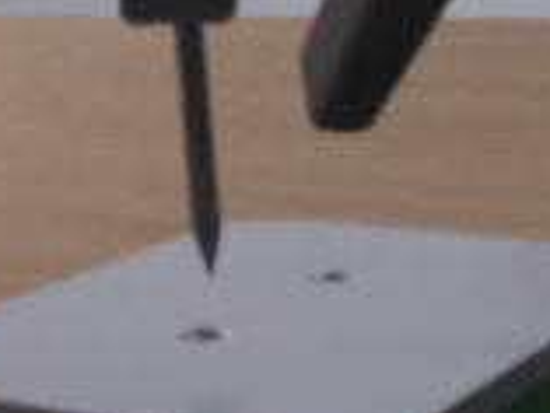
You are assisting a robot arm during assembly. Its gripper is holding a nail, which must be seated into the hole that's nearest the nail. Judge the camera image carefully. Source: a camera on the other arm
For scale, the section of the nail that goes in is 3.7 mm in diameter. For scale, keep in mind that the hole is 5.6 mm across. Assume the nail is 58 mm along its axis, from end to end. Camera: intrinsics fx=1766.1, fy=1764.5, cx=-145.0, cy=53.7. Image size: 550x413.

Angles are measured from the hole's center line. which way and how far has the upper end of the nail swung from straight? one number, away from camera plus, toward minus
+5°

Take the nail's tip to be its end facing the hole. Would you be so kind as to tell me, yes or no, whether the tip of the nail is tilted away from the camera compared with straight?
No

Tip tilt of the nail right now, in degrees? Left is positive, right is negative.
-3°

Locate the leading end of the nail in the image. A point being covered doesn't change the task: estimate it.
(210, 275)

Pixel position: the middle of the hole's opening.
(202, 334)

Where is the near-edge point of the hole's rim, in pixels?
(203, 340)

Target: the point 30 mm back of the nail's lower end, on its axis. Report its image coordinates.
(189, 39)

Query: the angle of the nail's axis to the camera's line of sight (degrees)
82°

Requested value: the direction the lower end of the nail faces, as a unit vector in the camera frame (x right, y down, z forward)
[0.09, 1.00, 0.00]

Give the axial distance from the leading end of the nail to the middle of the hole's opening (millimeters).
8 mm

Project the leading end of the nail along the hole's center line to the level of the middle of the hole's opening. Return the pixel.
(213, 335)

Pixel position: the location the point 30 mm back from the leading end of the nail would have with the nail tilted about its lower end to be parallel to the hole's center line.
(200, 39)

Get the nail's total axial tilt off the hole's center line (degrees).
6°
